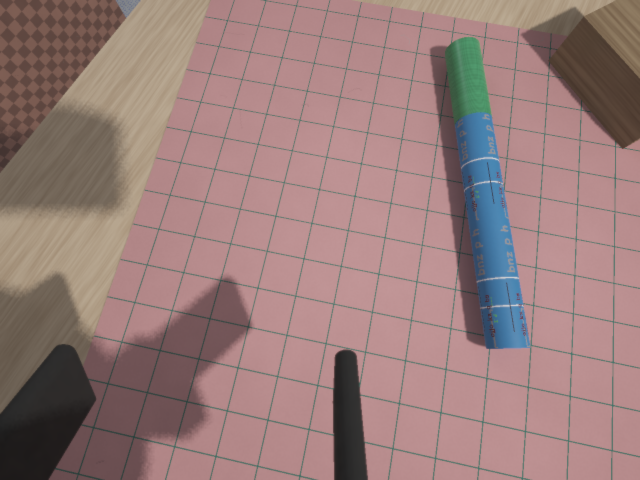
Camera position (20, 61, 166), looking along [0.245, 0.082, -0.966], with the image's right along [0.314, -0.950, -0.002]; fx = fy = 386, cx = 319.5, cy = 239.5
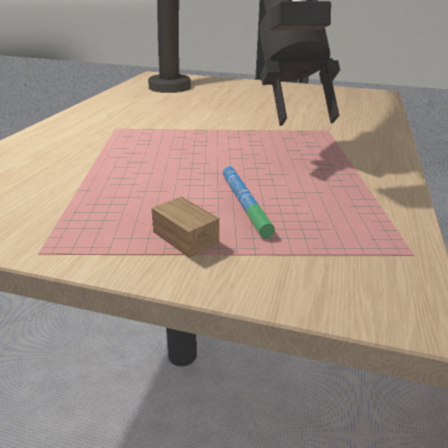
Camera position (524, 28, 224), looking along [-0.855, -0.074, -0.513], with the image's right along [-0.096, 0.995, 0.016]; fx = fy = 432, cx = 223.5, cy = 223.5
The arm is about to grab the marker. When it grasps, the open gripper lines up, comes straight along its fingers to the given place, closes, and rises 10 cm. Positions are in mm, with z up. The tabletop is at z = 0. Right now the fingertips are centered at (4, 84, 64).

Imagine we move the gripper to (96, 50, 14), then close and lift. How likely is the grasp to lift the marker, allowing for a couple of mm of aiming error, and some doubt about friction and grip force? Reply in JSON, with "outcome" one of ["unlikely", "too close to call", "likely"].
{"outcome": "unlikely"}

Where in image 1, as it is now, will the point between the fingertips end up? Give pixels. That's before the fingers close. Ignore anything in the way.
(401, 175)

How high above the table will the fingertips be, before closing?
14 mm

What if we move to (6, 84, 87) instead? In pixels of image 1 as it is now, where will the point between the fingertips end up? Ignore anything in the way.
(182, 372)

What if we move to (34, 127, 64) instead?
(110, 215)

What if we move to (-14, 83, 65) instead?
(184, 454)

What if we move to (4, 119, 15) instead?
(162, 335)

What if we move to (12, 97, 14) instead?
(224, 332)

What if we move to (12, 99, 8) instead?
(222, 330)

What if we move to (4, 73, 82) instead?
(238, 399)
